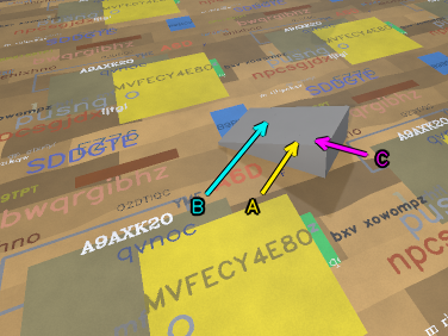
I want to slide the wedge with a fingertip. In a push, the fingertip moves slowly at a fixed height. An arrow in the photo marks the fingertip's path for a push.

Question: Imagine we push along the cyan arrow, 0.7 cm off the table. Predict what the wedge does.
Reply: It slides, and turns clockwise by about 35° (seen from above).
